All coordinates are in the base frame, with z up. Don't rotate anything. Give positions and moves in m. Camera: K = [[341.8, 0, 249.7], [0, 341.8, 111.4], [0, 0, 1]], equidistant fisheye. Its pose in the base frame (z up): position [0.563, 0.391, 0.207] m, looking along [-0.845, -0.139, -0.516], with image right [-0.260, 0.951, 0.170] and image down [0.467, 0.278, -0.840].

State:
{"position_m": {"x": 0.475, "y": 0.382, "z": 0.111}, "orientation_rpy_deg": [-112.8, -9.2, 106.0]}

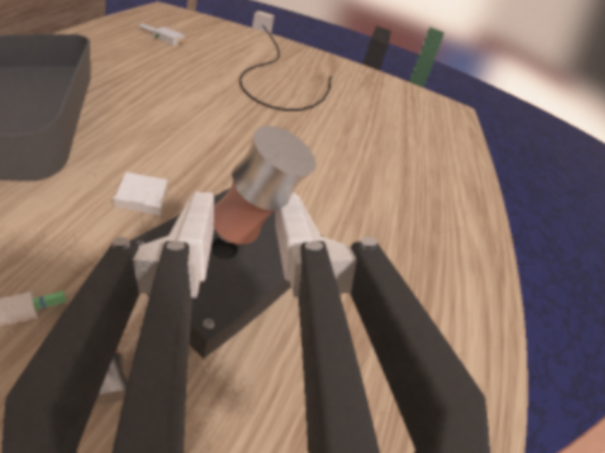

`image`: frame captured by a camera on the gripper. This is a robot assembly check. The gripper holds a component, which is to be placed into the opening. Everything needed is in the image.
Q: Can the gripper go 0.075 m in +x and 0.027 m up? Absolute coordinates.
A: {"x": 0.550, "y": 0.382, "z": 0.138}
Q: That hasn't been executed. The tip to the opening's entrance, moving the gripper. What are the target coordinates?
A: {"x": 0.464, "y": 0.380, "z": 0.084}
